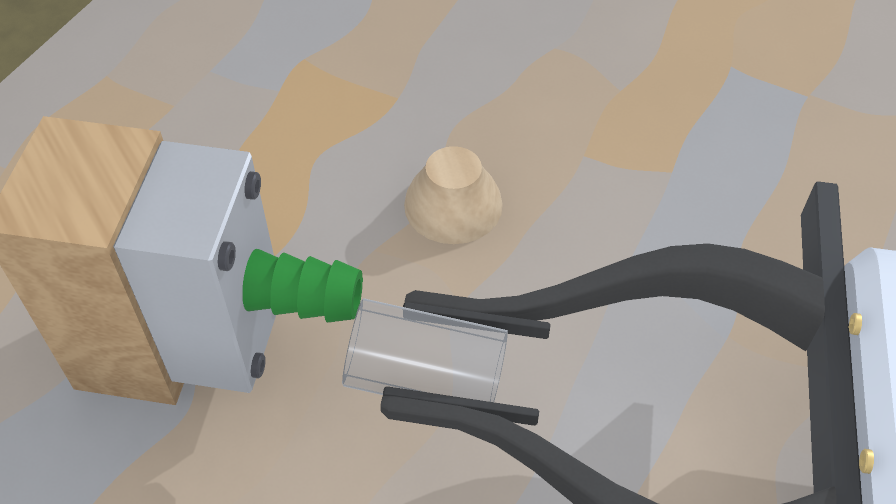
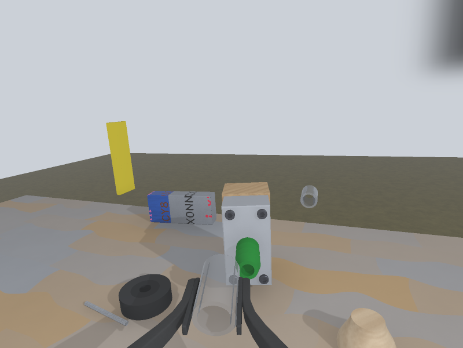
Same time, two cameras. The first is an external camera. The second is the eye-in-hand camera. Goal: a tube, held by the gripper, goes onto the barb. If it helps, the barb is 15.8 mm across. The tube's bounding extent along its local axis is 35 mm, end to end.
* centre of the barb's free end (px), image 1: (357, 294)
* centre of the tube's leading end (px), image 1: (352, 342)
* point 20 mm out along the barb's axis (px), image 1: (436, 306)
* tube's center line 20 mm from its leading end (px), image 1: (435, 360)
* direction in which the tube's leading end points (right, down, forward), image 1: [-0.98, -0.22, 0.01]
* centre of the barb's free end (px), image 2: (247, 270)
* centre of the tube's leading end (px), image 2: (221, 268)
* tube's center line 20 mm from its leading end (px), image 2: (217, 294)
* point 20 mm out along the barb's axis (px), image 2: (247, 292)
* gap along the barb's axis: 0.25 cm
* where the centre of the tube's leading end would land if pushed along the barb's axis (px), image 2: (221, 266)
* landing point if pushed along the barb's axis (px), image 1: (342, 340)
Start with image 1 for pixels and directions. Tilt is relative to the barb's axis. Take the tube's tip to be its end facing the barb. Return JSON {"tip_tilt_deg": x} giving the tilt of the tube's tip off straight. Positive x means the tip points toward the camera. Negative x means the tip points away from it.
{"tip_tilt_deg": 5}
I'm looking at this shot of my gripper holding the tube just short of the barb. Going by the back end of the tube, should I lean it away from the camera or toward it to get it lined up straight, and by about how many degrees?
Toward the camera, 5°
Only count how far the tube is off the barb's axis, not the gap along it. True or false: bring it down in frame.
False
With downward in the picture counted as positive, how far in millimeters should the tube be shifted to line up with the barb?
-11.4 mm
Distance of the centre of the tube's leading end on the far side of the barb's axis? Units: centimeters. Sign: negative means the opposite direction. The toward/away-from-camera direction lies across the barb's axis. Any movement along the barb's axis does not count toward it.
-1.03
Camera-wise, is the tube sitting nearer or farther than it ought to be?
nearer
